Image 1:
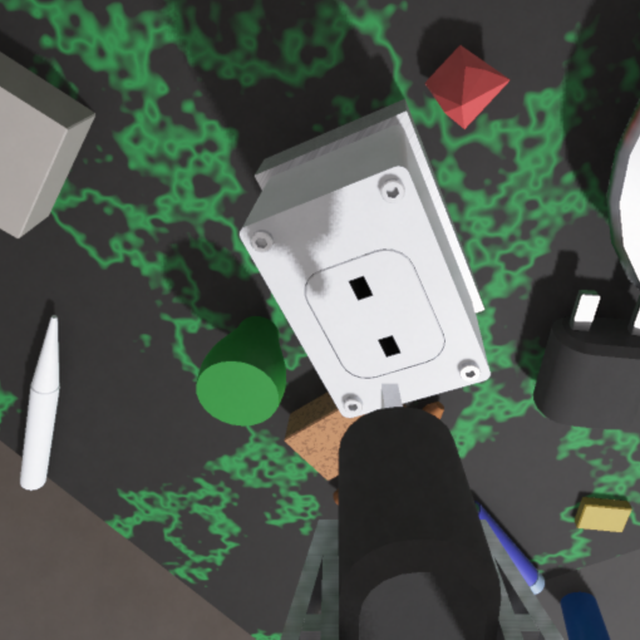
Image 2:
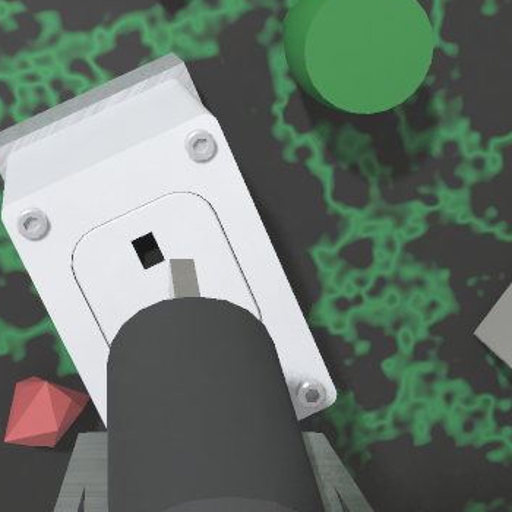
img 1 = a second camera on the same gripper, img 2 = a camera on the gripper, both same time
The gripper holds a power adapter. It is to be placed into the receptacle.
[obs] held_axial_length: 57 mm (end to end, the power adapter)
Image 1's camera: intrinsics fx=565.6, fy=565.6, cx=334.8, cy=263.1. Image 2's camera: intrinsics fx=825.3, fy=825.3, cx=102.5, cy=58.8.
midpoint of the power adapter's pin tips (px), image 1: (387,432)
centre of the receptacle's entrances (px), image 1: (375,318)
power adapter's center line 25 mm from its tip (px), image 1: (398,505)
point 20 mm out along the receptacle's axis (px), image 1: (374,360)
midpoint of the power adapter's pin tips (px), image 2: (178,328)
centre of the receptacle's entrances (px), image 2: (168,294)
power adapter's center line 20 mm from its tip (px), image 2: (190,412)
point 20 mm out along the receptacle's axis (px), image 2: (185,339)
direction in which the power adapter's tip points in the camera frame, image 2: [0.00, -0.32, 0.95]
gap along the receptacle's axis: 35.2 mm
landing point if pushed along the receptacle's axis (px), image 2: (150,250)
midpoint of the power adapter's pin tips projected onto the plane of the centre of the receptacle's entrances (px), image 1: (388,346)
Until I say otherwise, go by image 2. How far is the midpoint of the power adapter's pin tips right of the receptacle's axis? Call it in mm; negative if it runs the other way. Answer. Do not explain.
-0.4
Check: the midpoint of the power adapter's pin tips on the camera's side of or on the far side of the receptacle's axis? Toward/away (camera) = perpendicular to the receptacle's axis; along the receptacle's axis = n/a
camera's side
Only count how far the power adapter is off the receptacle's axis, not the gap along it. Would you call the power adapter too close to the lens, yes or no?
Yes
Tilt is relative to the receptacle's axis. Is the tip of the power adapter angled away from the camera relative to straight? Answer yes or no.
no
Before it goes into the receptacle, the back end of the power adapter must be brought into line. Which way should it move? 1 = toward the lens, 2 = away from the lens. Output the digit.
1
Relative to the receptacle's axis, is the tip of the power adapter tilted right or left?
right
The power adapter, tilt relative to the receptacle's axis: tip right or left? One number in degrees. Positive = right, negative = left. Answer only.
8
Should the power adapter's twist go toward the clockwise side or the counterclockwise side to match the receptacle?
counterclockwise
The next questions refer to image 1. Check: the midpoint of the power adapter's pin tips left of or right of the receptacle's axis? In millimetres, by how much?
right, 3.9 mm
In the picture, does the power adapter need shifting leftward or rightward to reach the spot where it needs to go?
It needs shifting leftward.
